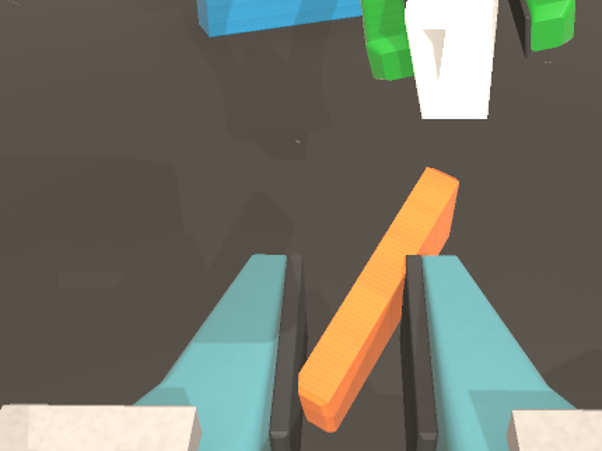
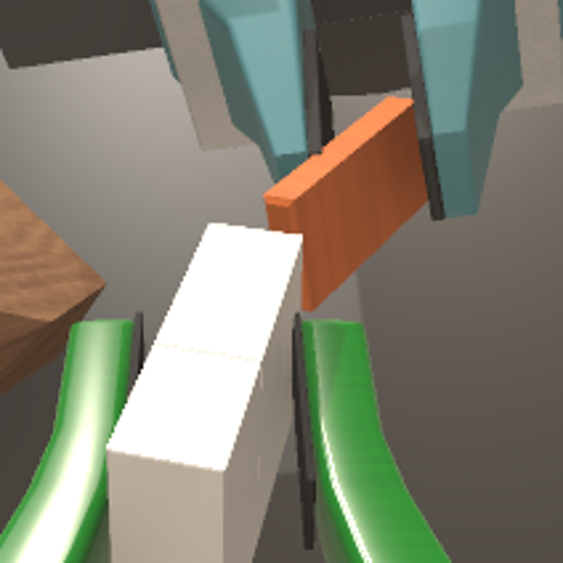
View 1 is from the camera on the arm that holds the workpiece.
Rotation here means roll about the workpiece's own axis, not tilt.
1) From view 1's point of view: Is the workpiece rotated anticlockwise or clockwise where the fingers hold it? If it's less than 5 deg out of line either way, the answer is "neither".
neither

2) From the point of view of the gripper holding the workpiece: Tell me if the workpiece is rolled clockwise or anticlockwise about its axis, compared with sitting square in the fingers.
anticlockwise

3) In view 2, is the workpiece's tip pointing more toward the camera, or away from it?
toward

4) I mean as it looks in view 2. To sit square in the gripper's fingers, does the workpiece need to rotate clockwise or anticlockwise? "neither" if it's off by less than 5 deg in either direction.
neither
